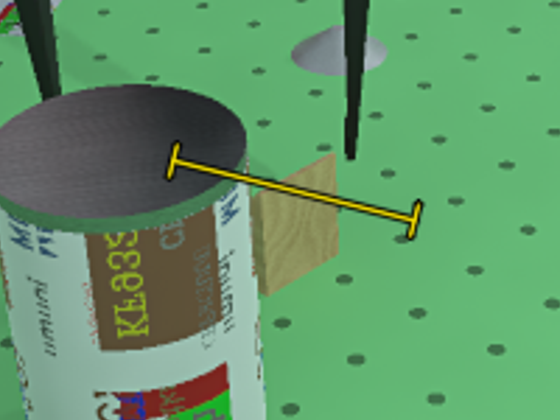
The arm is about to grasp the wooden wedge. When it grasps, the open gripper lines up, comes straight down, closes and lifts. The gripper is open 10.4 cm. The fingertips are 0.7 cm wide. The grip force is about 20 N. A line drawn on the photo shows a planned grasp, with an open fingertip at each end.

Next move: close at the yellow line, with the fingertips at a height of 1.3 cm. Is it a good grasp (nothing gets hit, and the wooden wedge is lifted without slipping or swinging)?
No
